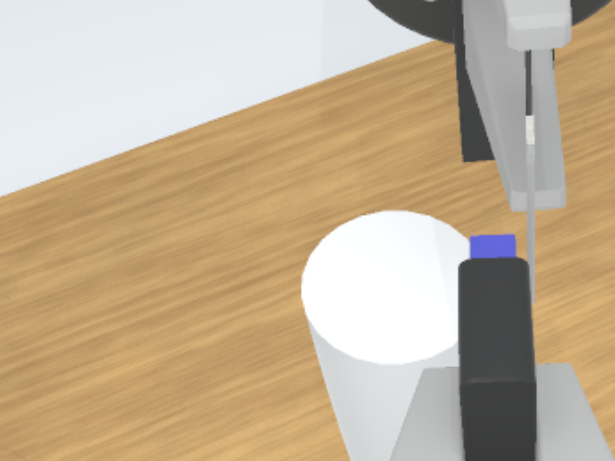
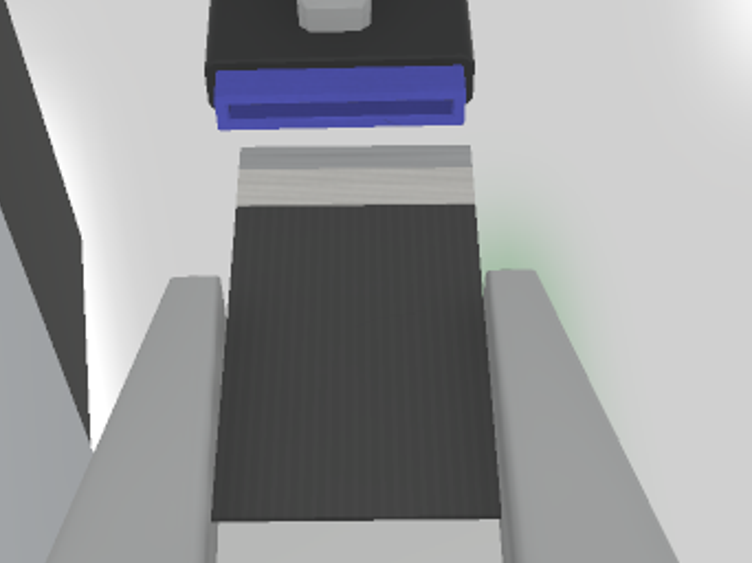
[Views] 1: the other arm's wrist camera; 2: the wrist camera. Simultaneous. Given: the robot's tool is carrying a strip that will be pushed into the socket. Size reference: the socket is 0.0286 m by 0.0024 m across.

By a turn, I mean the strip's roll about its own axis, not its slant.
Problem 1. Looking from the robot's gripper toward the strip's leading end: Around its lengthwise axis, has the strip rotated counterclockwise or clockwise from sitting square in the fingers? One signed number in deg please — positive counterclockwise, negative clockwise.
0
